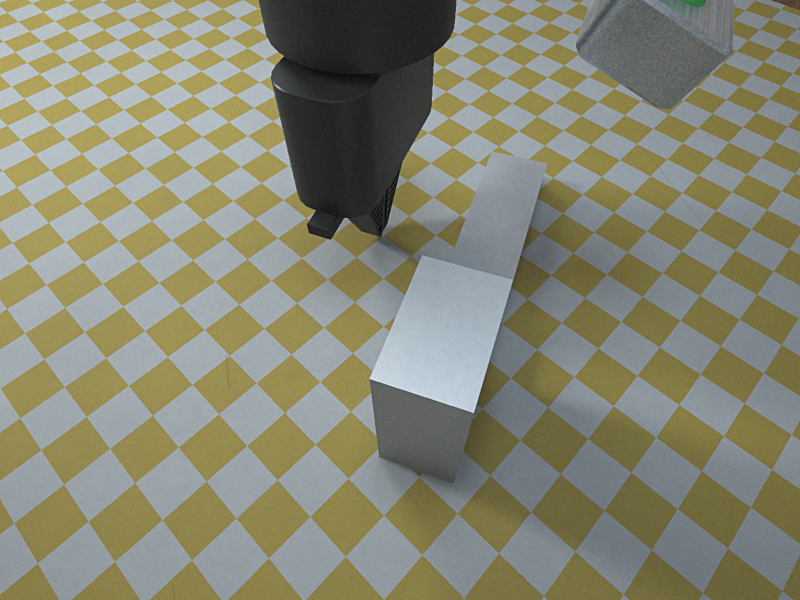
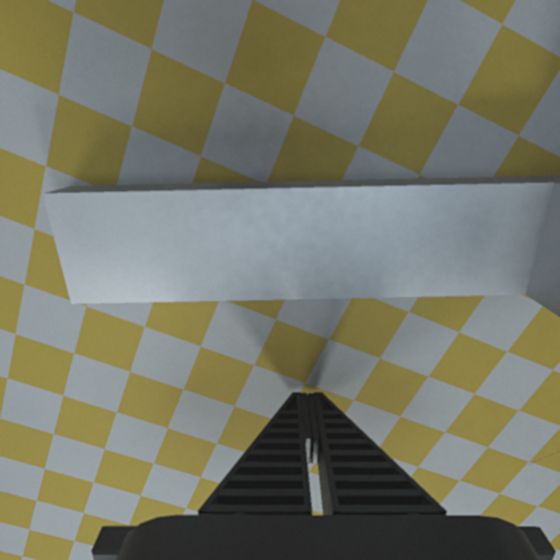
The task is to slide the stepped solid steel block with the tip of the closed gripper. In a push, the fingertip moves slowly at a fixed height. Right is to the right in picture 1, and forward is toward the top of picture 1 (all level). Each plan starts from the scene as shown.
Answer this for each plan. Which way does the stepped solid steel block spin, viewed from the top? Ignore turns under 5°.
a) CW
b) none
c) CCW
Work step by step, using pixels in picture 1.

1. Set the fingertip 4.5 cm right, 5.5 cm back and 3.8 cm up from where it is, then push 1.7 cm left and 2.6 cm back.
Center of mass: (459, 326)
Path: (485, 267) to (443, 328)
The line of the push goes through the center of mass.
That leaves almost no lever to turn it.
Answer: b

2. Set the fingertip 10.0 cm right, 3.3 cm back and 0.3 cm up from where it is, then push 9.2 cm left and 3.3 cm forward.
Center of mass: (459, 326)
Path: (594, 275) to (391, 221)
Looking along the push, its line passes 5.6 cm right of the center of mass.
Pushing on the right turns it counterclockwise.
Answer: c

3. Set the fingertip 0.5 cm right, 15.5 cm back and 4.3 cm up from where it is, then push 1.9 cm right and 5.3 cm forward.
Center of mass: (459, 326)
Path: (369, 562) to (435, 376)
The line of the push goes through the center of mass.
That leaves almost no lever to turn it.
Answer: b

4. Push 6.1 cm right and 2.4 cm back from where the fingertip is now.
Center of mass: (459, 326)
Path: (374, 227) to (503, 264)
Looking along the push, its line passes 5.1 cm left of the center of mass.
Pushing on the left turns it clockwise.
Answer: a
